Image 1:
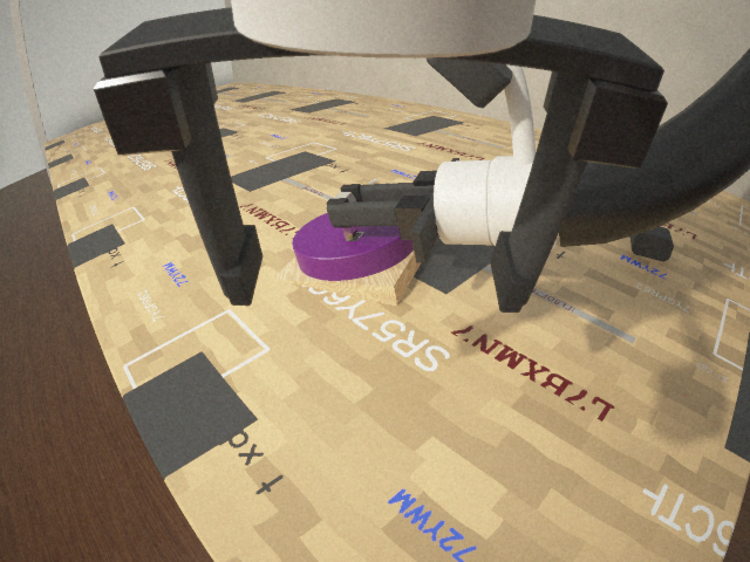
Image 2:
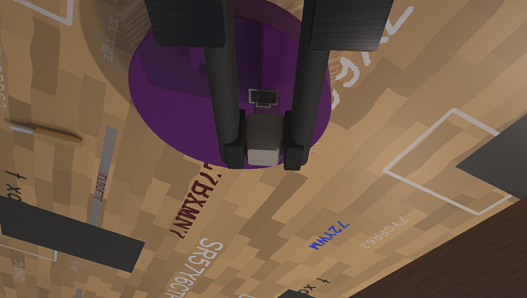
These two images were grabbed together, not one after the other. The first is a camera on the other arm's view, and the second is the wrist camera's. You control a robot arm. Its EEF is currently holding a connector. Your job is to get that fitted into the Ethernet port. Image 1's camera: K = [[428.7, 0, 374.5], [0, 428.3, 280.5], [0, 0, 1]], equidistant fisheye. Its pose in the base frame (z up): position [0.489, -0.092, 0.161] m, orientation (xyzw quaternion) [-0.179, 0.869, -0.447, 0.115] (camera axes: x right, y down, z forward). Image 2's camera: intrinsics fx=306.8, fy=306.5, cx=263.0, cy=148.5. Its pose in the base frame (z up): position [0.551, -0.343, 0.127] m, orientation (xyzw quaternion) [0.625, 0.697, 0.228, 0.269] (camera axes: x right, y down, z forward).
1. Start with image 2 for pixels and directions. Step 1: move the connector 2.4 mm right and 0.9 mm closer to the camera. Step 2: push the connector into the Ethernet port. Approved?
No. That move goes the wrong way. Move the connector 2.4 mm left and 0.9 mm closer to the camera. Then push it straight in.
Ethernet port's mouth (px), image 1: (355, 236)
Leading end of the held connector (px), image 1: (352, 235)
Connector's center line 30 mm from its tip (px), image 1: (343, 200)
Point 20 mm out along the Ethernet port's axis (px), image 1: (349, 213)
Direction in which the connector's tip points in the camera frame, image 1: [0.19, 0.82, 0.54]
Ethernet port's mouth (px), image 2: (263, 97)
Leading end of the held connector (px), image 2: (267, 102)
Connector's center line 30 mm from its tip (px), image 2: (263, 149)
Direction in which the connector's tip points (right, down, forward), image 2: [0.07, -0.76, 0.64]
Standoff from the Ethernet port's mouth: 2.2 mm
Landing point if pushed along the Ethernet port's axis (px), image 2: (268, 99)
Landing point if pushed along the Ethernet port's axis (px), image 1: (352, 238)
